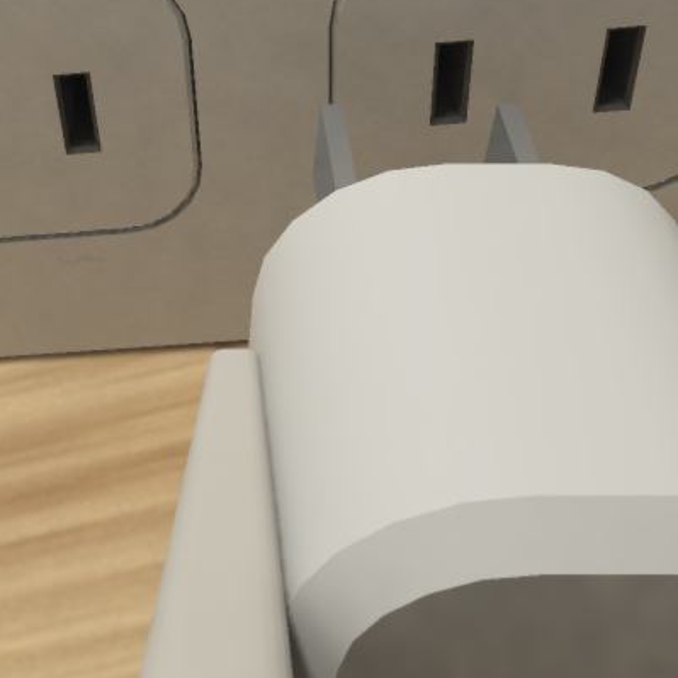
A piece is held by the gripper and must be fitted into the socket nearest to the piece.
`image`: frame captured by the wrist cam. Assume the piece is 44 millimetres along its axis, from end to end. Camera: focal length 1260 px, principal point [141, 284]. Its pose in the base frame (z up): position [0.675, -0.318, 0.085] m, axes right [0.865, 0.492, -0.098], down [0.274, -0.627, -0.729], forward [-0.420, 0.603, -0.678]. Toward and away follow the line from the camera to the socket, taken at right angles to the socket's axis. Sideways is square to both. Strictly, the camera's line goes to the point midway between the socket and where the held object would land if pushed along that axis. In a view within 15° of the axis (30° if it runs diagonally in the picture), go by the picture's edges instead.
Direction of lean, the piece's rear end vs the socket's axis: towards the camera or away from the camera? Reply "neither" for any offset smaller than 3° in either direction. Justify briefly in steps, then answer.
Tip at [412, 136]
30 mm back along its center line: [494, 456]
If it were straight, that would be at [495, 453]
The difference has a component of 2.9 px away from the camera
At about 11.18 px/mm, that's 2.9 / 11.18 = 0.3 mm
Its rear end leans asin(0.3 / 30) = 1° that way, so its tip points towards the camera
Answer: neither

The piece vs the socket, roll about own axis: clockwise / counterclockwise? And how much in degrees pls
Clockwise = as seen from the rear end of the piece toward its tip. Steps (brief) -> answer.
Across its tip, its midline runs from [316, 136] to [508, 136]
Matched to the socket, that would run from [315, 144] to [509, 128]
So it's rolled about 6° clockwise
Answer: clockwise, 6°

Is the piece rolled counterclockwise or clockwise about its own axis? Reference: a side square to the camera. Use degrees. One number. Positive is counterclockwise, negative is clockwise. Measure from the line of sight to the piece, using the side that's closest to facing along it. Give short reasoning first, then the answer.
Across its tip, its midline runs from [316, 136] to [508, 136]
Square to the camera, that would run from [318, 162] to [509, 110]
So it's rolled about 20° clockwise
Answer: -20

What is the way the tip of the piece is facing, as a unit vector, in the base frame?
[-0.49, 0.87, 0.01]

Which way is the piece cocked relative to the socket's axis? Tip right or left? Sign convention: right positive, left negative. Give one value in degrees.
0

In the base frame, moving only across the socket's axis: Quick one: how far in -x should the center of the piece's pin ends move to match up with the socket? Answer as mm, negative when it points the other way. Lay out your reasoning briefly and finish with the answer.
Move right ≈ 9.8 mm, along [0.82, 0.47, 0.32]
Move away from the camera ≈ 3.5 mm, along [0.28, 0.16, -0.95]
x: 9.8 × 0.82 + 3.5 × 0.28 = 9.0 mm
Answer: -9.0

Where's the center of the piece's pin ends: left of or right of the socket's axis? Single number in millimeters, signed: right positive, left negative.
-9.8

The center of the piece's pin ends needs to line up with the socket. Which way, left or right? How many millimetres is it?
right, 9.8 mm

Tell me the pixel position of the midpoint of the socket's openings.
[534, 77]

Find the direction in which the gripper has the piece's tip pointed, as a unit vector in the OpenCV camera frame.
[0.00, -0.69, 0.73]

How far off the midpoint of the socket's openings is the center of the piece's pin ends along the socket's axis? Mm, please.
6.5 mm

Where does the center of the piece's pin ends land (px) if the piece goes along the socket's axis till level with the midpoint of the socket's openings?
[399, 87]
